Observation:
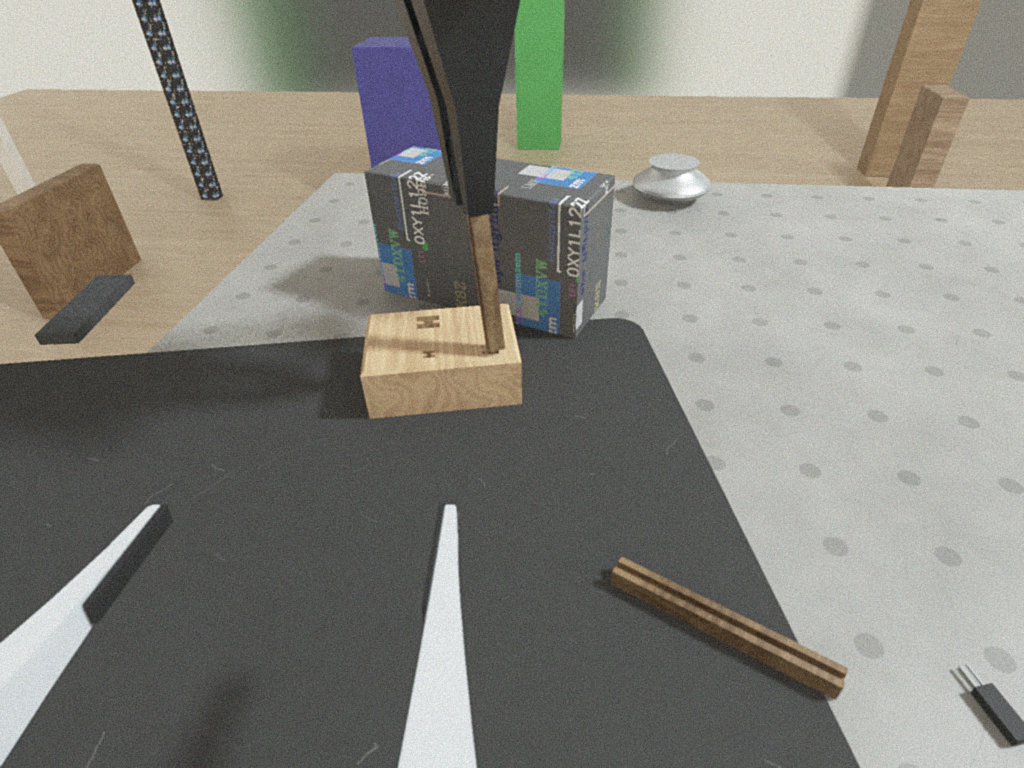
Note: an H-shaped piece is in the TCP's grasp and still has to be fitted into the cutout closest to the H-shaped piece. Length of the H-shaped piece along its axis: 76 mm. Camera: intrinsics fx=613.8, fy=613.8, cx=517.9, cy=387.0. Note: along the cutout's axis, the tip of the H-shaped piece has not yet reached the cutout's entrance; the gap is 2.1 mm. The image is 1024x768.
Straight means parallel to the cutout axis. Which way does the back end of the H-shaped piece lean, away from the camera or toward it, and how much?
Away from the camera, 8 degrees.
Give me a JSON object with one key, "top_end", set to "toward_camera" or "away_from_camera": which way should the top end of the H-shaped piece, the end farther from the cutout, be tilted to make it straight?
{"top_end": "toward_camera"}
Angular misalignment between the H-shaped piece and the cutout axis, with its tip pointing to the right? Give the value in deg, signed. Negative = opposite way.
4
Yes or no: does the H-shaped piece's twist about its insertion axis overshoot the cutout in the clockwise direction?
No
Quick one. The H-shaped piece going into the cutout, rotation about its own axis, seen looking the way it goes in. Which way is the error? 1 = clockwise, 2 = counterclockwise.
2
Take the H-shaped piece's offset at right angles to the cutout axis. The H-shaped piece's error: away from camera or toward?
Toward the camera.
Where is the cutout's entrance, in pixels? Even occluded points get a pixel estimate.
[489, 348]
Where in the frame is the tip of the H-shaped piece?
[495, 347]
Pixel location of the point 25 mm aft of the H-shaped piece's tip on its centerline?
[488, 298]
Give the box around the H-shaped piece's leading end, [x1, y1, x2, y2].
[485, 343, 505, 352]
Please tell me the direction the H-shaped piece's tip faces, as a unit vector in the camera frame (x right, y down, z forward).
[0.10, 0.86, 0.50]
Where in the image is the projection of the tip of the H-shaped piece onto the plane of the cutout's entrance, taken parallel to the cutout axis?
[495, 351]
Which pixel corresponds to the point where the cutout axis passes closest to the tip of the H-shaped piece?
[489, 345]
